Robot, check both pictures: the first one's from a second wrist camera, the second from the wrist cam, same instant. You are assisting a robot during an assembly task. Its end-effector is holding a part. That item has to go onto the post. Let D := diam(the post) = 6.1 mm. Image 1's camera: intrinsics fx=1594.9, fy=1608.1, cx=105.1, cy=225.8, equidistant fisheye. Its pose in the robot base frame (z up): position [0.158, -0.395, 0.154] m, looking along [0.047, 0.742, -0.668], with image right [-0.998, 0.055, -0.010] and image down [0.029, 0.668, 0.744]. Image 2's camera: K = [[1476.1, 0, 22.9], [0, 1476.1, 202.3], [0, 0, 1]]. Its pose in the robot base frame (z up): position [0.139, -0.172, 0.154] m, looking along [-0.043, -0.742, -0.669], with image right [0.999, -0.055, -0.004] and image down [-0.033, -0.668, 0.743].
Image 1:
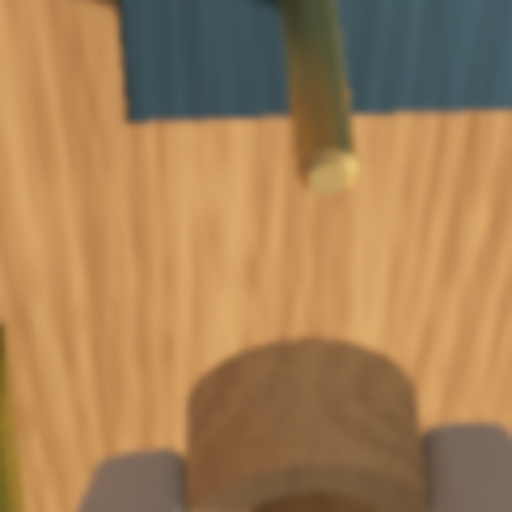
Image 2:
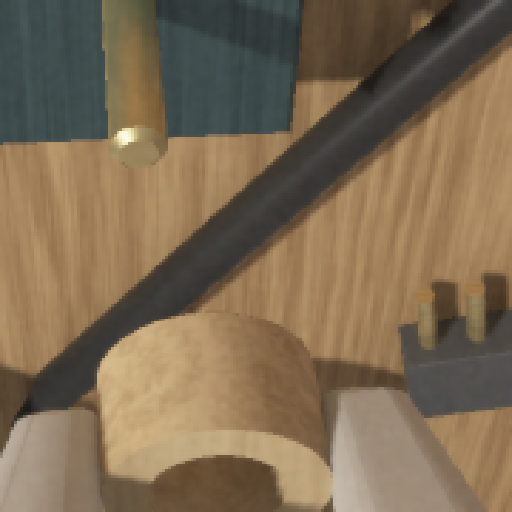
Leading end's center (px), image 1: (301, 407)
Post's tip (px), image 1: (328, 179)
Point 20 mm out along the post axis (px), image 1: (347, 344)
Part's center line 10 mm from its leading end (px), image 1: (307, 508)
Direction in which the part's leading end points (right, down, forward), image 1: [0.02, -0.74, 0.67]
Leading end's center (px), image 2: (204, 376)
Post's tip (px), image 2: (139, 154)
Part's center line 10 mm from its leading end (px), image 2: (214, 470)
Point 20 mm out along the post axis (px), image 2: (149, 307)
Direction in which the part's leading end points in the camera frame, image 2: [0.00, -0.74, 0.67]
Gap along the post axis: 27 mm
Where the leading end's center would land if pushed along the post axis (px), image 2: (183, 159)
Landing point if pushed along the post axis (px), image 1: (281, 173)
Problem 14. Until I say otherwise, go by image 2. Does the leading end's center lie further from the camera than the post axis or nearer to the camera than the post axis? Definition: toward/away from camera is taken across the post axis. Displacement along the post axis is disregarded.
Further
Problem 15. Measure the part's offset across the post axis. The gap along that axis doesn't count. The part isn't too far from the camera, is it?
Yes, it is.
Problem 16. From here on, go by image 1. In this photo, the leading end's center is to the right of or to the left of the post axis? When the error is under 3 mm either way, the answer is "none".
Left
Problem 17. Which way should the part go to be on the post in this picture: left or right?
right
